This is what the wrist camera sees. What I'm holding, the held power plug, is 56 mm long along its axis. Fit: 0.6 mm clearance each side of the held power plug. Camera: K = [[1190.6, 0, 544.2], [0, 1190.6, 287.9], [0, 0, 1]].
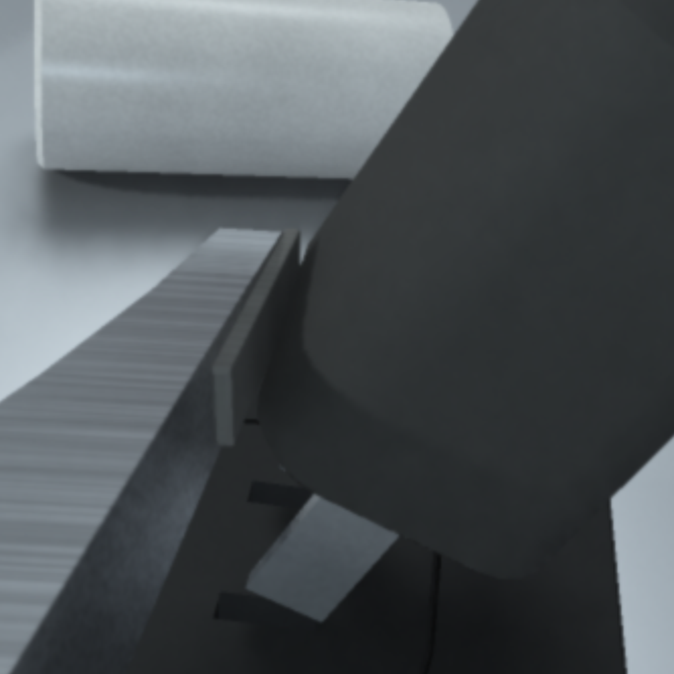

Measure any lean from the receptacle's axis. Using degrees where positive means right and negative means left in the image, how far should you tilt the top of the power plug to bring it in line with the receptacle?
-23°
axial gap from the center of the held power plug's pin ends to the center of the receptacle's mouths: 1.6 mm
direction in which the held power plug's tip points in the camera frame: [-0.57, 0.67, 0.47]

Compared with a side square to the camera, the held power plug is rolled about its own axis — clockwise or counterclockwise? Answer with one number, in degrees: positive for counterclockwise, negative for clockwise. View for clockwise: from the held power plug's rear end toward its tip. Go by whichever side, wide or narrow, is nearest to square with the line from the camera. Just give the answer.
+19
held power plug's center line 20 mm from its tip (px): (433, 374)
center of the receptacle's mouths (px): (281, 551)
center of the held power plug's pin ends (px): (299, 537)
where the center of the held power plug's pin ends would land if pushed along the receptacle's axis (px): (297, 552)

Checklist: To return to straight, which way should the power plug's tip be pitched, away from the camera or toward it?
The tip should be pitched 5° toward the camera.

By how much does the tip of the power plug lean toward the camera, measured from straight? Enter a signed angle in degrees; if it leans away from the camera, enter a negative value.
-5°
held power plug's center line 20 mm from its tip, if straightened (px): (325, 328)
